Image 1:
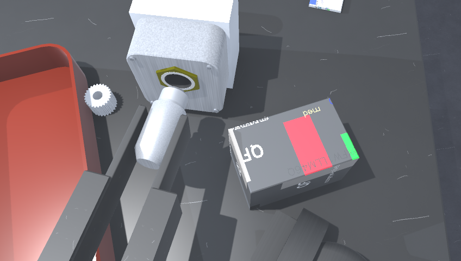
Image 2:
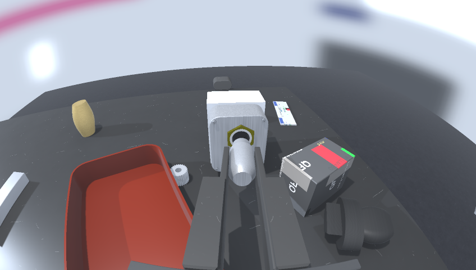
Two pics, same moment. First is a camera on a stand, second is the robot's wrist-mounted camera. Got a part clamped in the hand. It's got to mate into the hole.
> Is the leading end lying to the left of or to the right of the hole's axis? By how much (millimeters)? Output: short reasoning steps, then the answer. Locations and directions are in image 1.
Leading end at (176, 91), hole at (178, 81)
Gap along the axis ≈ 6.3 mm
Pushed straight in, it lands at (178, 83)
Its miss has a component of 0.9 px right
Scale that way ≈ 1.53 px/mm
Offset = 0.9 / 1.53 = 0.6 mm
Answer: right, 0.6 mm
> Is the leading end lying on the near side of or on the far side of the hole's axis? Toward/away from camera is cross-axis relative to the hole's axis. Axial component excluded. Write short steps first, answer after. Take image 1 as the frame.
Image 1: leading end at (176, 91), hole at (178, 81)
Image 2: leading end at (241, 144), hole at (240, 138)
Let g be the gap along the axis, d the offset away from image 1's camera, and s the offset to the right in image 1
s ≈ 0.6 mm
In image 1 it looks 6.8 mm out along the axis: 0.88 g + 0.47 d = 6.8
In image 2 it looks -0.7 mm across the axis (right is positive): -0.46 d + 0.89 s = -0.7
Solving: g = 6.3 mm, d = 2.7 mm
Answer: far side
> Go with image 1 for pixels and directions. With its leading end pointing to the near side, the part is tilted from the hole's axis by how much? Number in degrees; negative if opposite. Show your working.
If it were straight, the part would be seen about 63° from end-on
It's seen about 62° from end-on
Its back end leans 63 - 62 = 1° to the near side, so its leading end points to the far side
Answer: -1
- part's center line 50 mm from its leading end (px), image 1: (150, 159)
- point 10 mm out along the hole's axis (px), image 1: (174, 94)
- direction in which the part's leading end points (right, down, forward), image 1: [0.26, -0.86, 0.44]
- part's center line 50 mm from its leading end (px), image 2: (242, 176)
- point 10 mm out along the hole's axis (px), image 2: (242, 144)
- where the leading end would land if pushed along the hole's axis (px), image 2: (240, 141)
